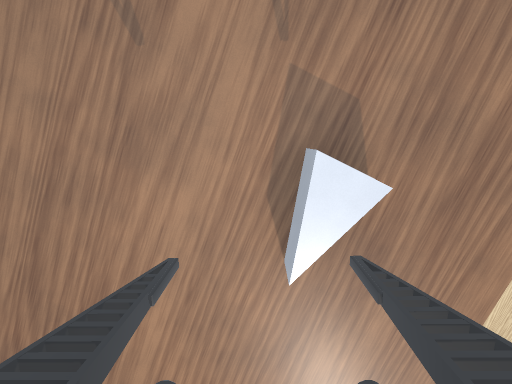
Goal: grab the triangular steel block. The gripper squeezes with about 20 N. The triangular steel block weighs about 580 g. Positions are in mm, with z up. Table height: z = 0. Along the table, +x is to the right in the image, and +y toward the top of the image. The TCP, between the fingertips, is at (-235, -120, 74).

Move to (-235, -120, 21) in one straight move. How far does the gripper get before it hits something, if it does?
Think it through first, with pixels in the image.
Path of the gripper's tip: (263, 261) to (262, 224)
Height above the table: 74 mm to 21 mm
After 40 mm, a finger hits the triangular steel block at (328, 233).
Answer: About 40 mm

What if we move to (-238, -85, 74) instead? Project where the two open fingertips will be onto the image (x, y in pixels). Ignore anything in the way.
(166, 187) and (347, 183)

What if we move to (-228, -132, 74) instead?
(195, 284) and (362, 283)

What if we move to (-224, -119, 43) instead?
(214, 235) and (350, 233)

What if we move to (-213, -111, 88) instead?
(221, 257) and (419, 255)

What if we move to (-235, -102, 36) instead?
(197, 204) and (330, 201)

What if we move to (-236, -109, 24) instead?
(201, 210) and (323, 208)

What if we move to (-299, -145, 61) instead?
(72, 291) and (217, 289)

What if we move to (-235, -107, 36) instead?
(197, 212) and (329, 210)
